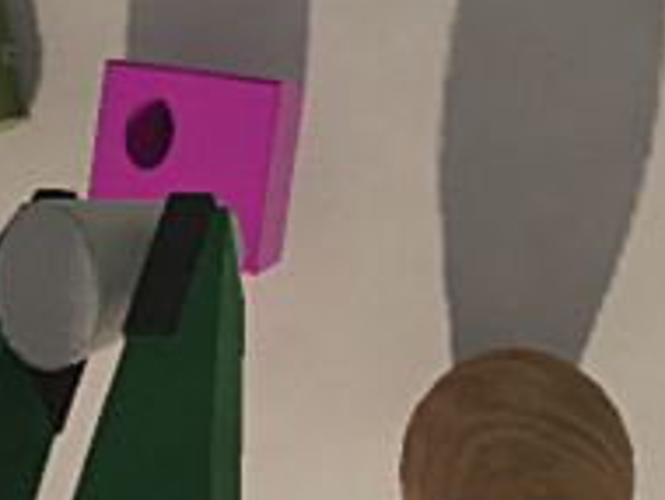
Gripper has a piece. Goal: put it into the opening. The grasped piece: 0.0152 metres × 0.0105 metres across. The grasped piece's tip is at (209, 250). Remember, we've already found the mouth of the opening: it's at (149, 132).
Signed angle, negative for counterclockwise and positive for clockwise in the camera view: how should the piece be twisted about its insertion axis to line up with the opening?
7°

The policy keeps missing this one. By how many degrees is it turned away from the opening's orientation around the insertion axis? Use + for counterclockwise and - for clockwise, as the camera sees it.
7°

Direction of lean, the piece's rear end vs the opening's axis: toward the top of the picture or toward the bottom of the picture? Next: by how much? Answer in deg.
3 degrees up

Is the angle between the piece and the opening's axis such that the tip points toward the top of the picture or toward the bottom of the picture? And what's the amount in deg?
3 degrees down

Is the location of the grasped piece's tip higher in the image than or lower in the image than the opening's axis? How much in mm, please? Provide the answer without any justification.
18.7 mm lower
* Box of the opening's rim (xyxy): [124, 95, 174, 170]
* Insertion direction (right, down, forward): [0.00, -0.08, 1.00]
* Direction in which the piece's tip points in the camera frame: [-0.01, -0.03, 1.00]
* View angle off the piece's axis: 14 degrees
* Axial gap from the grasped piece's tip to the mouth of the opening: 59.6 mm
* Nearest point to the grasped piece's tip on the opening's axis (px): (34, 127)
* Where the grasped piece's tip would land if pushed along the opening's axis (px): (280, 222)
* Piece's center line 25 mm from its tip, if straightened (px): (160, 269)
